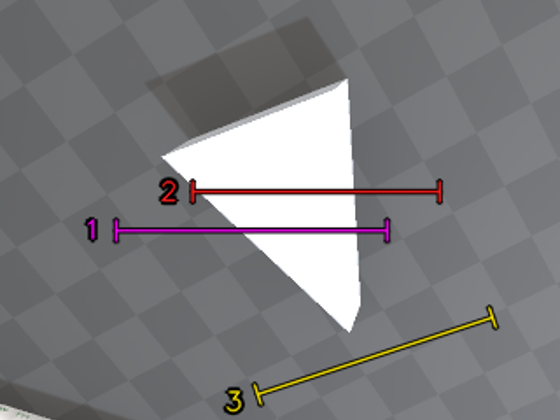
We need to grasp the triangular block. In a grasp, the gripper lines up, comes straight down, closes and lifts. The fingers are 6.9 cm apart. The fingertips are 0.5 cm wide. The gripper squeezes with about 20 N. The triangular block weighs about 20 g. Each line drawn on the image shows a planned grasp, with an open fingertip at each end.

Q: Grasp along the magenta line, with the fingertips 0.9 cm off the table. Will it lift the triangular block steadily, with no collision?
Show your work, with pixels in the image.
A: Open fingertips: [116, 230] and [387, 230]
Way in: clear.
The fingers overlap it by 1.0 cm from their tips.
Width at the pads: 2.1 cm
Once gripped, the pads press on it about 20° from head-on.
Weight: about 20 g
Center of mass: [292, 188], 1.1 cm horizontally from the middle of where it's gripped
The pads can hold that.
Answer: Yes
